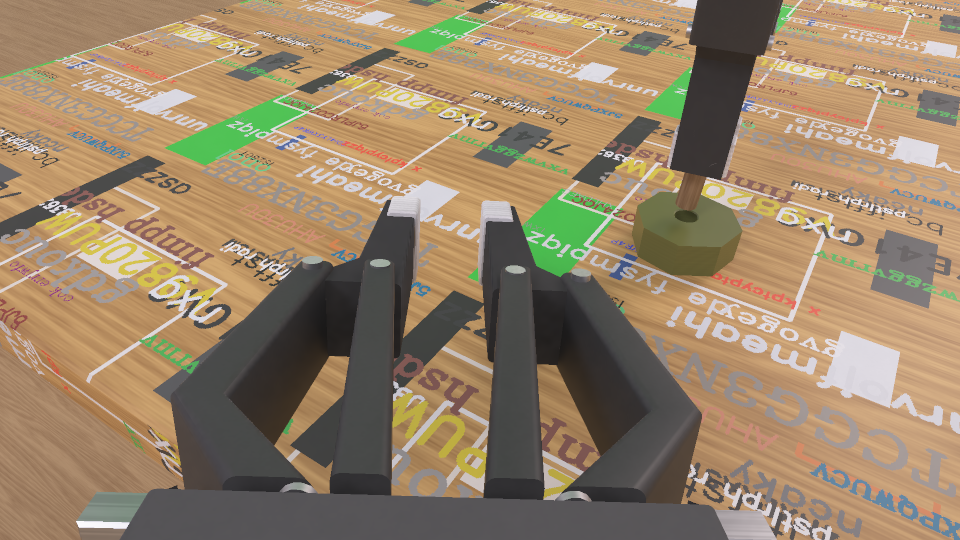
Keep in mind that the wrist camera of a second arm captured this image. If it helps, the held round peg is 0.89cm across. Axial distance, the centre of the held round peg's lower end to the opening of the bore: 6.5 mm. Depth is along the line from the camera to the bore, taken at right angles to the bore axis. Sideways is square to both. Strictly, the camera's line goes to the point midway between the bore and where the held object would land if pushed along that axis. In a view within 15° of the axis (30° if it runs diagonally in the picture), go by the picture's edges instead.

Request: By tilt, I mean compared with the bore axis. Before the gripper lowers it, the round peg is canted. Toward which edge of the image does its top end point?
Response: Right
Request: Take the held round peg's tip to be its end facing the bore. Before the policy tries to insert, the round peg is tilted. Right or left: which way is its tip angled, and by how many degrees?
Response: Left, 3 degrees
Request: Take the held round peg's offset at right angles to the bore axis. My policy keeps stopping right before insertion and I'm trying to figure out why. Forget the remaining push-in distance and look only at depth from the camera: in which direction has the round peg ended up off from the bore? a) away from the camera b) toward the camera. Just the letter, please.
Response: b
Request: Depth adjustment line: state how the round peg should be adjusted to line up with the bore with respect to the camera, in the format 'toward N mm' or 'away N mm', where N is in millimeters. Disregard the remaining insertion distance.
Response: away 2 mm
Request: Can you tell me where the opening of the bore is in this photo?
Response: (686, 215)
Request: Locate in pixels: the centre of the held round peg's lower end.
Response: (686, 204)
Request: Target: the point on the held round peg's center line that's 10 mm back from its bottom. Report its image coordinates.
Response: (692, 184)
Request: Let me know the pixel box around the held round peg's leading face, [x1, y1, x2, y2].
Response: [675, 197, 696, 210]
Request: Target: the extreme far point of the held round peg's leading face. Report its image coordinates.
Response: (687, 198)
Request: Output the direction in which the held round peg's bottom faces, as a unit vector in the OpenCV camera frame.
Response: [-0.06, 0.74, 0.67]
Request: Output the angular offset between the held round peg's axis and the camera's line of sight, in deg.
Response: 57
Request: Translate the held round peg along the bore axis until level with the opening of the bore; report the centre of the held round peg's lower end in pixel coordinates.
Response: (682, 216)
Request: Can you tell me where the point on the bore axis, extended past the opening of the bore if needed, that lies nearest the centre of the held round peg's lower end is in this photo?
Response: (689, 202)
